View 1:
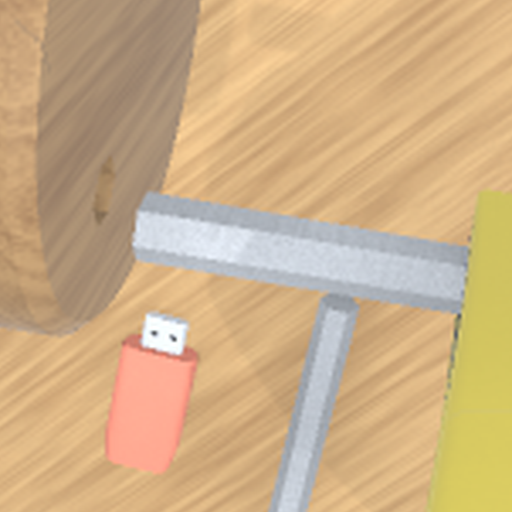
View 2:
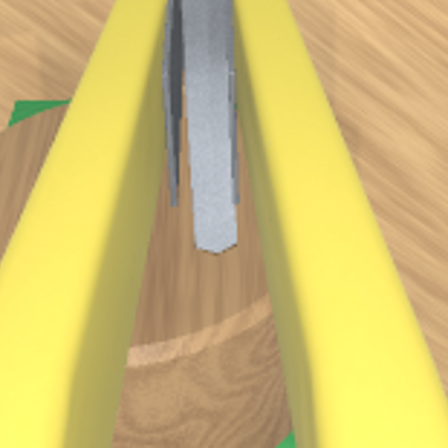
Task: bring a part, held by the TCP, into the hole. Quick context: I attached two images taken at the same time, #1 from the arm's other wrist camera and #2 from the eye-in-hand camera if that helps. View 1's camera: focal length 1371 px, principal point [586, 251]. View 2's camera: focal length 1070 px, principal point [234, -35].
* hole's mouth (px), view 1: [104, 191]
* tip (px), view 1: [142, 226]
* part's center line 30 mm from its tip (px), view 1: [411, 271]
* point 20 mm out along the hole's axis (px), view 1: [279, 221]
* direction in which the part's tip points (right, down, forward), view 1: [-0.98, -0.17, -0.11]
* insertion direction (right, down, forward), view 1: [-0.98, -0.17, -0.11]
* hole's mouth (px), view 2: [215, 238]
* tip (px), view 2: [215, 237]
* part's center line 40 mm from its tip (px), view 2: [205, 32]
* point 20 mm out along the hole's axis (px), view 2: [211, 146]
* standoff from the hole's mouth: 6 mm
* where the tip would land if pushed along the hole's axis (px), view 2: [216, 264]
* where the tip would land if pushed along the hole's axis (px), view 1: [87, 216]

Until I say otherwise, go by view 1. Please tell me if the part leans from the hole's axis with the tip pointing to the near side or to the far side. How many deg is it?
0.0 degrees

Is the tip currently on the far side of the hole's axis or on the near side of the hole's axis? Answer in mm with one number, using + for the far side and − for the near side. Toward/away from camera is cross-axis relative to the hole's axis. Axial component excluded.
-6

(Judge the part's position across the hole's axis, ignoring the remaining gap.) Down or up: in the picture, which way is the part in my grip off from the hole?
down

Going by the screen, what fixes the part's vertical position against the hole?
Bring it higher

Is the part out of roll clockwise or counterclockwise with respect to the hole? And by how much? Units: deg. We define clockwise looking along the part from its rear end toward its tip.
counterclockwise, 8.0 degrees
